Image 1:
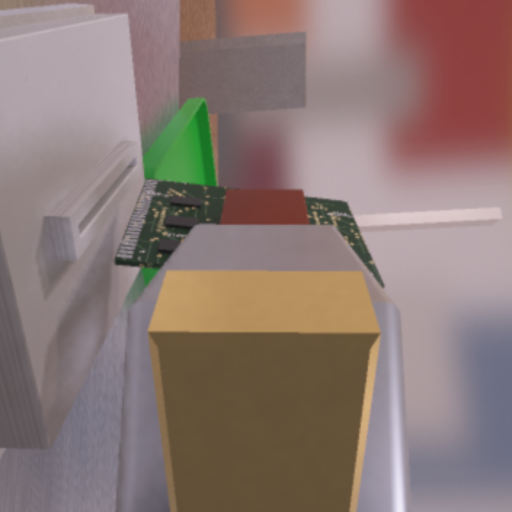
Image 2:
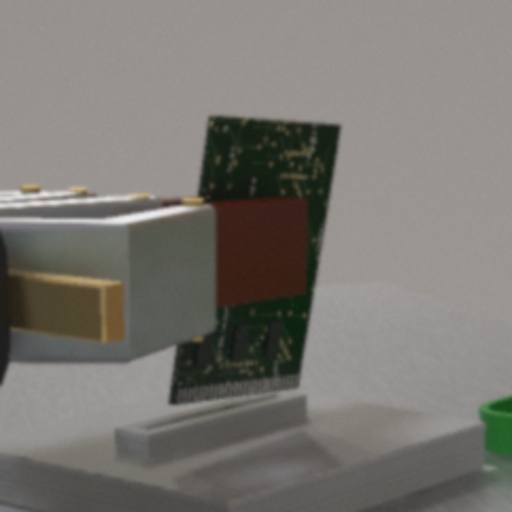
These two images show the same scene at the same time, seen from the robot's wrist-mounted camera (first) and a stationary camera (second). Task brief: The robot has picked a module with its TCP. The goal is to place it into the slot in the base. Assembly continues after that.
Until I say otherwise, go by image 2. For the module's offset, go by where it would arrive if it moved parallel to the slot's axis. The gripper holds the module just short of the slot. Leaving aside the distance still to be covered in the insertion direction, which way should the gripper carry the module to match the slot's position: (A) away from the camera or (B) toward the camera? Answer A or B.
A
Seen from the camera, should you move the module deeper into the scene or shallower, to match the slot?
Deeper
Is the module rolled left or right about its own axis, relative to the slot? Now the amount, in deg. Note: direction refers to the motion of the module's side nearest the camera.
2 degrees right
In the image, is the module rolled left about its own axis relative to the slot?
no
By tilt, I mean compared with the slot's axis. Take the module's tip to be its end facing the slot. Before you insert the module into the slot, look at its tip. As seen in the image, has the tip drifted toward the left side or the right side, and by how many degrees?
The left side, 9 degrees
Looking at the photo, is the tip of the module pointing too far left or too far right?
It's pointing too far left.
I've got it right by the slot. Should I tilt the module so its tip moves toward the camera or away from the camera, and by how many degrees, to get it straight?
Tip toward the camera, 2°
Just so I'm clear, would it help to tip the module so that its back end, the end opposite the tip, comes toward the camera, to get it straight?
No
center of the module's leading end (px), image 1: (132, 215)
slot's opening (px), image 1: (113, 190)
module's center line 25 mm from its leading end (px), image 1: (218, 224)
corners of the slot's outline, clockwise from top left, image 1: (136, 157), (137, 165), (81, 236), (79, 225)
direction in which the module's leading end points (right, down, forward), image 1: [-0.99, -0.11, -0.10]
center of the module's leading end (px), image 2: (236, 396)
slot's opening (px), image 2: (214, 410)
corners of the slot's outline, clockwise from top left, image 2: (139, 427), (275, 393), (283, 395), (147, 429)
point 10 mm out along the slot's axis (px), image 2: (214, 372)
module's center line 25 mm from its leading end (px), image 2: (251, 299)
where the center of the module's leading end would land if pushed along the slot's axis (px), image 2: (236, 414)
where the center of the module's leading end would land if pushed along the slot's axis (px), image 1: (116, 214)
